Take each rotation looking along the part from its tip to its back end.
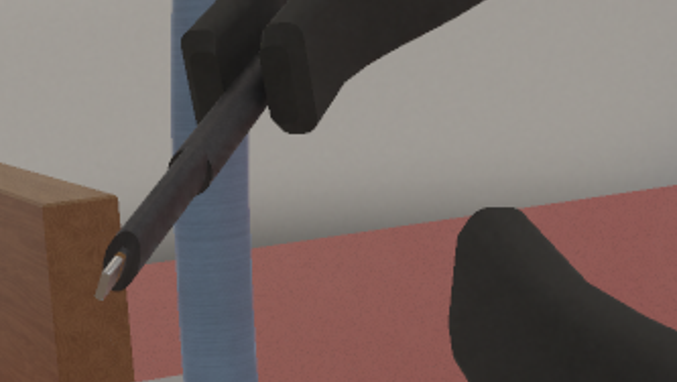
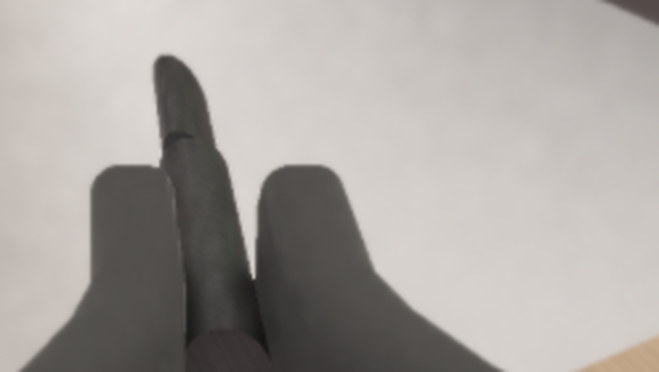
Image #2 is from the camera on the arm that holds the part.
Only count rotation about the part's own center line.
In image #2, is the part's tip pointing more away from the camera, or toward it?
away
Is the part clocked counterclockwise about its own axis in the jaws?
no
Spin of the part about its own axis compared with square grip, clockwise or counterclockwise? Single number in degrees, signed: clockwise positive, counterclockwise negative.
28
